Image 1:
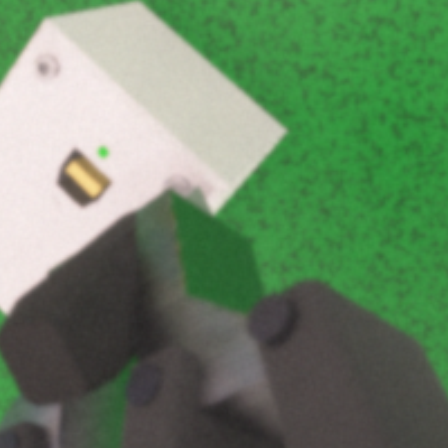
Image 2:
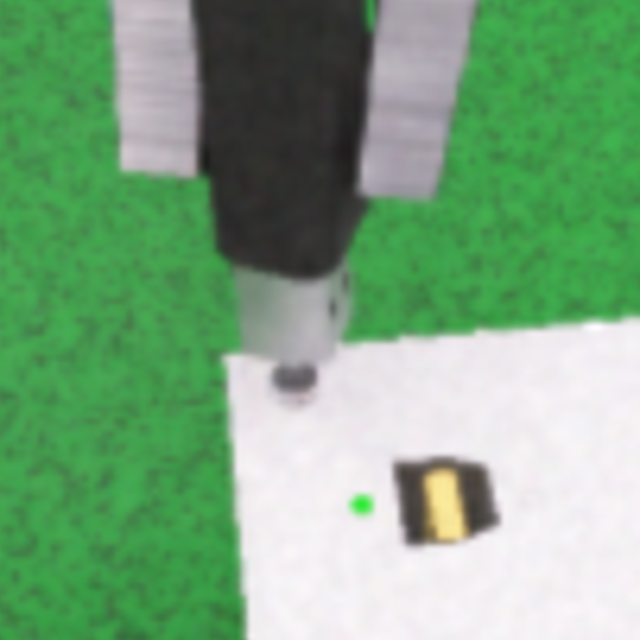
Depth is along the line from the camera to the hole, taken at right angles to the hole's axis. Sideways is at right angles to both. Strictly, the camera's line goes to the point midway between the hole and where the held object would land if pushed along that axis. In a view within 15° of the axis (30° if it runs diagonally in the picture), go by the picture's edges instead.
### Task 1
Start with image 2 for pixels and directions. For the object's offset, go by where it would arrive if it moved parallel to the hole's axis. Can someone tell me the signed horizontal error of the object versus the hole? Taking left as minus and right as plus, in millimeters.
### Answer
-12.3 mm
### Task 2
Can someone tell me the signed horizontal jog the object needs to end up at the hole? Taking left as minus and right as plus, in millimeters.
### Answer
+12.3 mm
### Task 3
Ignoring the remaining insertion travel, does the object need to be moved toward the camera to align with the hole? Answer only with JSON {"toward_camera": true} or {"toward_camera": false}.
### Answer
{"toward_camera": true}
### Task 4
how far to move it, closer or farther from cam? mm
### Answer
closer, 15.4 mm
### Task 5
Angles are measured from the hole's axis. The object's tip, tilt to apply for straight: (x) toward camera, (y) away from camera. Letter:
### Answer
y
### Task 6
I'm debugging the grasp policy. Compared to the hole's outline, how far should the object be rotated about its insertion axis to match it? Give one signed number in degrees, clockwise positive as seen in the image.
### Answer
-26°
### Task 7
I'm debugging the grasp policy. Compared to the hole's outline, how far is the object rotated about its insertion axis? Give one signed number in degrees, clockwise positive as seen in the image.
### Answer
26°
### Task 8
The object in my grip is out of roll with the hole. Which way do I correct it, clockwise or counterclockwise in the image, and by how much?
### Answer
Counterclockwise, by 26°.
